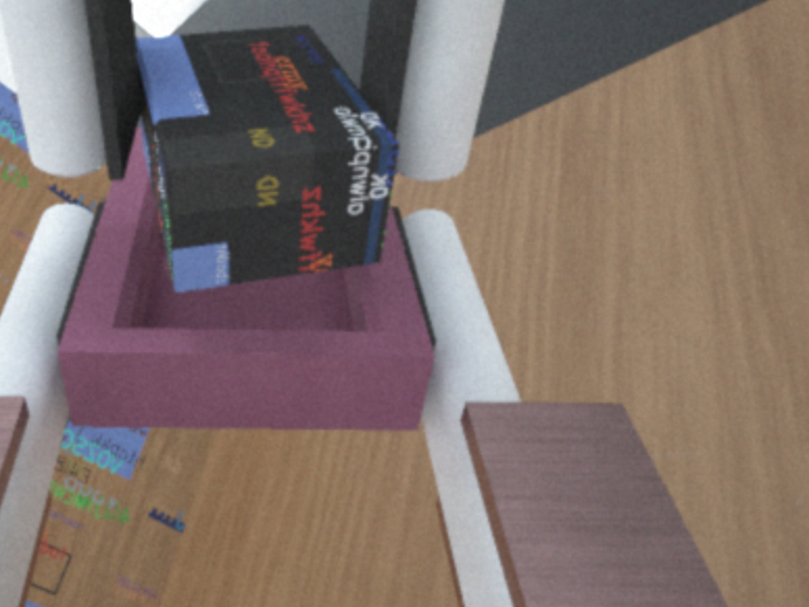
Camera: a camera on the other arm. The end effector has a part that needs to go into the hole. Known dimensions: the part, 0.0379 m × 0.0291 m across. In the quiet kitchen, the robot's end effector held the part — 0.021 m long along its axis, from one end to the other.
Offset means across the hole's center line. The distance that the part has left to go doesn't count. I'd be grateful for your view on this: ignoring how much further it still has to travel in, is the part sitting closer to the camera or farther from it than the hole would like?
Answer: closer

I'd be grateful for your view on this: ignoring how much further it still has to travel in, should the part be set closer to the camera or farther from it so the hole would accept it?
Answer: farther

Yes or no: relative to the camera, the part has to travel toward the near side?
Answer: No

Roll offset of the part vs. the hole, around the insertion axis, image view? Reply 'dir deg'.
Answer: ccw 13

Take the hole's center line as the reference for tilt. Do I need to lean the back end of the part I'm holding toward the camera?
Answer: No.

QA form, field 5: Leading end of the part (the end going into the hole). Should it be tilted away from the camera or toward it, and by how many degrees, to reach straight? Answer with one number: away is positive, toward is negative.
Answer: -3°

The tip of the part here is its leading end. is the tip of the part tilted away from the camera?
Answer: yes

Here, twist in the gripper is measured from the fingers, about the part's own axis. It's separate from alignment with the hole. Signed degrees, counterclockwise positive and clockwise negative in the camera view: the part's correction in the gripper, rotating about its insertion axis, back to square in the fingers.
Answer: -13°

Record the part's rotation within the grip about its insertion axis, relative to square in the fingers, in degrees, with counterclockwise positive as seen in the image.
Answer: +13°
